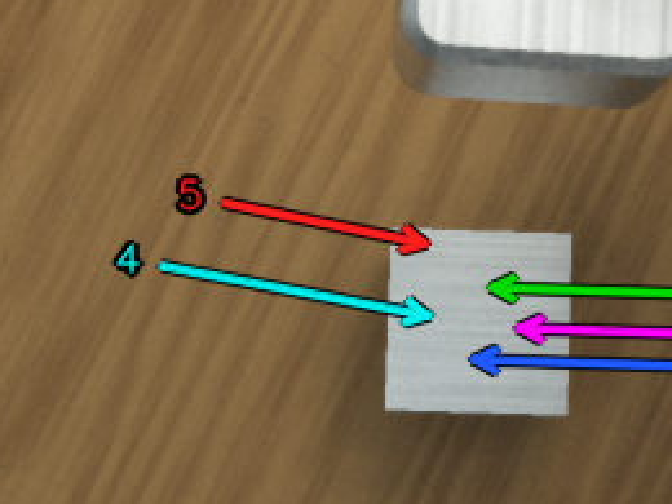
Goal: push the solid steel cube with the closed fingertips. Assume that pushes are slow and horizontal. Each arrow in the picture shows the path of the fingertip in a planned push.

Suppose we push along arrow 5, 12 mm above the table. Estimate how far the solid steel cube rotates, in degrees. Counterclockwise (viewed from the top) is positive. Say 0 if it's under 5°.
-47
